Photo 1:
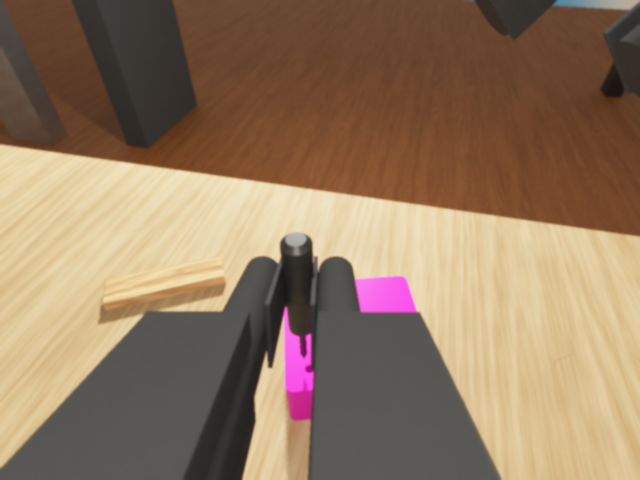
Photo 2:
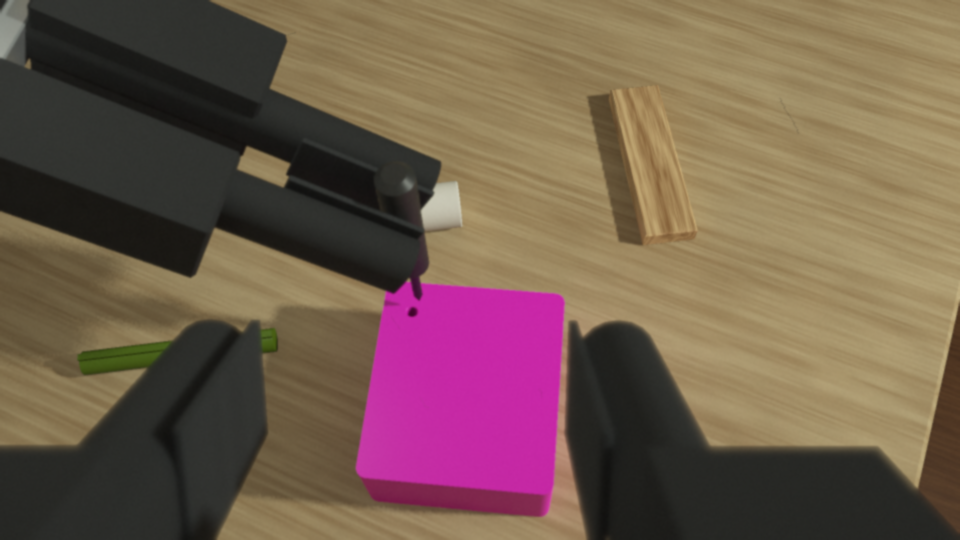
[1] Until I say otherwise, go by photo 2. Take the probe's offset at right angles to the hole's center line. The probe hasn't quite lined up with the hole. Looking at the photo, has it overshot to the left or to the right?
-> It has overshot to the right.
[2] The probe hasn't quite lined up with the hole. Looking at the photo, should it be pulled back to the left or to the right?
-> It should be pulled back to the left.
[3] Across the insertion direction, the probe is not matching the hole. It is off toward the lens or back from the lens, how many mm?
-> Back from the lens, 1.1 mm.
